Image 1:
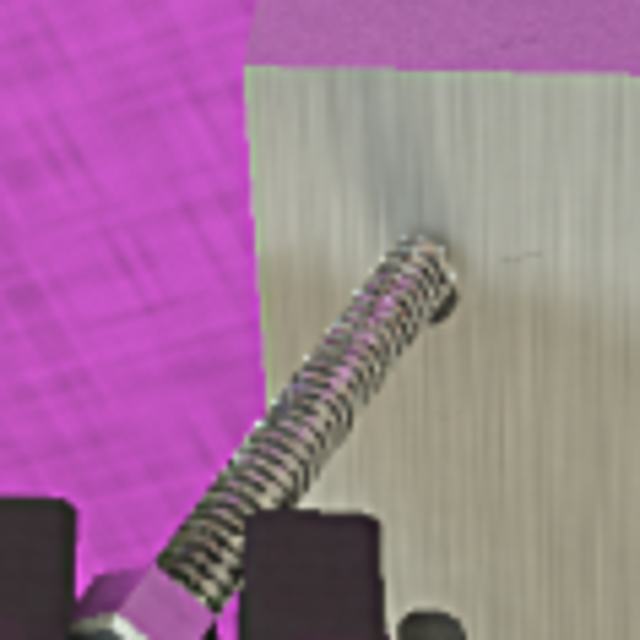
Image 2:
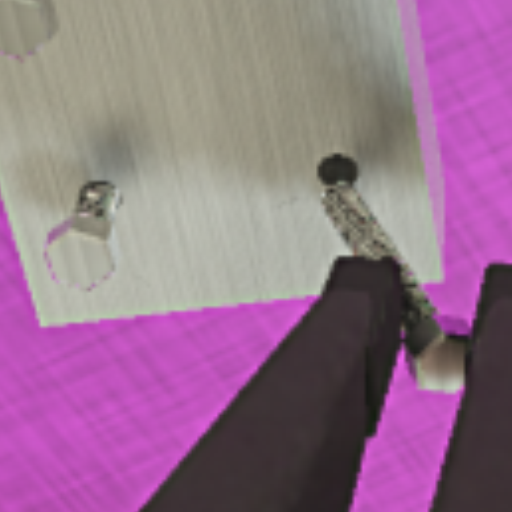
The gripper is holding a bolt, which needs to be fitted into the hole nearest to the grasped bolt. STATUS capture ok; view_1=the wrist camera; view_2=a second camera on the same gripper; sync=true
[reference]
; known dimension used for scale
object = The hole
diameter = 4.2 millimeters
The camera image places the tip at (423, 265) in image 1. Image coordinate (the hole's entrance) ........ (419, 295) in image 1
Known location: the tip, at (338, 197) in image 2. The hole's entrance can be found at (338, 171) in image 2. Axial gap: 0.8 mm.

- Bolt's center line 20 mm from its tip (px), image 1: (253, 496)
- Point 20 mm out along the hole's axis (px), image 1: (392, 565)
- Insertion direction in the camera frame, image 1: [0.14, -0.47, 0.87]
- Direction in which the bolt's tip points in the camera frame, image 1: [0.47, -0.40, 0.78]
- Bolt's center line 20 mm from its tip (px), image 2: (402, 293)
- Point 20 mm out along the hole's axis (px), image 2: (327, 273)
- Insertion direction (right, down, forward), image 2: [-0.11, -0.52, 0.85]
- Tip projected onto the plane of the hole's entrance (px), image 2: (339, 194)
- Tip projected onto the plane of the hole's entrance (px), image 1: (423, 256)
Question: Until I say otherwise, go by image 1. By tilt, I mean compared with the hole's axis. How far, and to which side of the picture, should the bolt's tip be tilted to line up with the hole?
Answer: 20° to the left
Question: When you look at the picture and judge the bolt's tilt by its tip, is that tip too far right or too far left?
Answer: The tip is too far right.
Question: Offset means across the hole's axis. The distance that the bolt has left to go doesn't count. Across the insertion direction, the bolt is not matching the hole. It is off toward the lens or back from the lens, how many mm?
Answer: Toward the lens, 2.7 mm.
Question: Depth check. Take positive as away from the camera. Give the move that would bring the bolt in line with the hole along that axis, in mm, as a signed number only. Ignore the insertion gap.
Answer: +2.7
